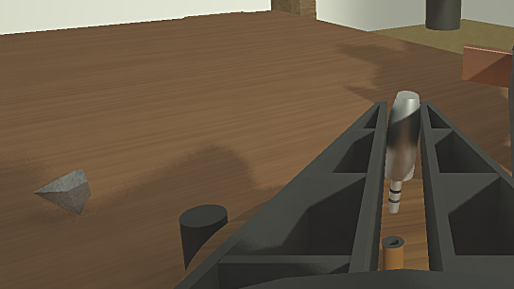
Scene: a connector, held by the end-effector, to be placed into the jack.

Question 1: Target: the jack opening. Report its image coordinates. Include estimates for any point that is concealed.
(392, 242)

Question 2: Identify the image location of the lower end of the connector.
(392, 211)

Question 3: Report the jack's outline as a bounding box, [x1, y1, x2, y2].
[387, 238, 398, 245]

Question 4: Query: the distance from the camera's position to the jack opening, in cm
17.9 cm

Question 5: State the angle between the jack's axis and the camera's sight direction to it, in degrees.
58

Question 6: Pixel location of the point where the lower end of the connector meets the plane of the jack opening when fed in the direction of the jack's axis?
(392, 240)

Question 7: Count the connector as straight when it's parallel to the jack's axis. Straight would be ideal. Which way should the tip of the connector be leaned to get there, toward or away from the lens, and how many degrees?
Toward the lens, 6°

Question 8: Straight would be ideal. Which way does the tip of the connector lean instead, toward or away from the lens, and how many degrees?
Away from the lens, 6°

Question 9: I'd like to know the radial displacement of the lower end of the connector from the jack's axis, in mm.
0.8
